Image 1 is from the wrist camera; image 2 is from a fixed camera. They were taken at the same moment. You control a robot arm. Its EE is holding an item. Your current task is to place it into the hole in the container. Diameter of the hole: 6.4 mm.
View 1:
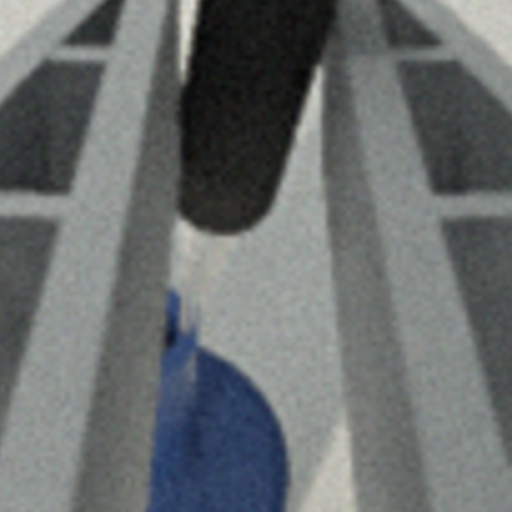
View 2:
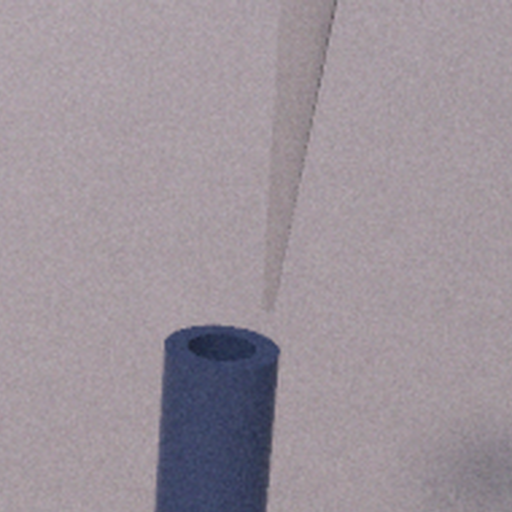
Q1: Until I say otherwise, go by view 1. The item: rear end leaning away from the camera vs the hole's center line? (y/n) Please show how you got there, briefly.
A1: Bottom at [185, 329]
50 mm back along its center line: [238, 116]
If it were straight, that would be at [208, 67]
The difference has a component of 46.3 px towards the camera
At about 11.88 px/mm, that's 46.3 / 11.88 = 3.9 mm
Its rear end leans asin(3.9 / 50) = 4° that way, so its bottom points away from the camera
Answer: no
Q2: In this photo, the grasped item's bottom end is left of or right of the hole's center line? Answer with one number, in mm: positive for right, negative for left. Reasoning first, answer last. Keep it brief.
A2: Bottom at [185, 329], hole at [146, 329]
Gap along the axis ≈ 4.8 mm
Pushed straight in, it lands at [184, 347]
Its miss has a component of 39.0 px right
Scale that way ≈ 10.04 px/mm
Offset = 39.0 / 10.04 = 3.9 mm
Answer: 3.9
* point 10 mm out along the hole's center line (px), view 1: [147, 289]
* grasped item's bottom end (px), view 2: [267, 309]
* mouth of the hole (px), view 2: [222, 347]
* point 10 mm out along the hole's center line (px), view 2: [229, 245]
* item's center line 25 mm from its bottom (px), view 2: [302, 48]
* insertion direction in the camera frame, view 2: [-0.08, 0.87, 0.48]
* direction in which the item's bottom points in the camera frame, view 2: [-0.13, 0.83, 0.55]
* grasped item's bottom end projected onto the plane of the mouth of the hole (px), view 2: [263, 357]
